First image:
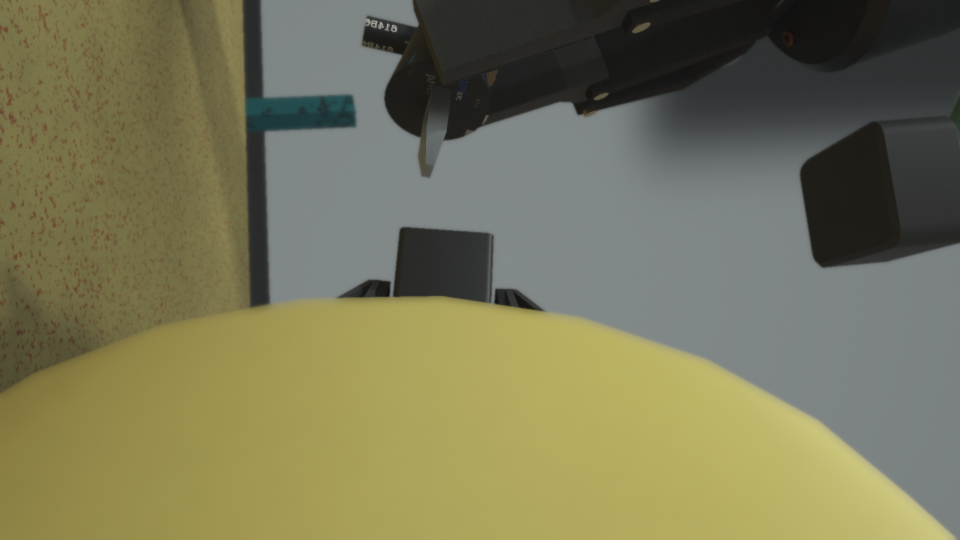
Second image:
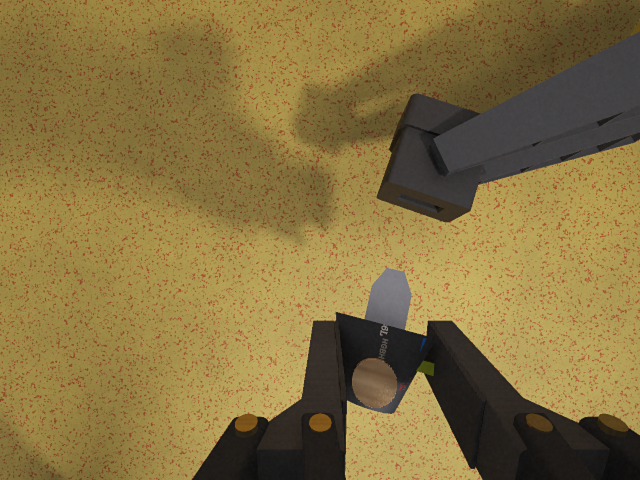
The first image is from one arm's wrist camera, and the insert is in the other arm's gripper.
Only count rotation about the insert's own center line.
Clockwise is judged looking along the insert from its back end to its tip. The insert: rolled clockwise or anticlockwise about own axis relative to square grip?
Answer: Anticlockwise

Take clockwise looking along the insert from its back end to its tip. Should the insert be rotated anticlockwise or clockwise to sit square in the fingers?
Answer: Clockwise

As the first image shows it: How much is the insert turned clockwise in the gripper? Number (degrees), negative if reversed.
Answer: 8

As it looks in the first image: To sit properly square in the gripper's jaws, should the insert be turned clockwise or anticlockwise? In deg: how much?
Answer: 8° anticlockwise
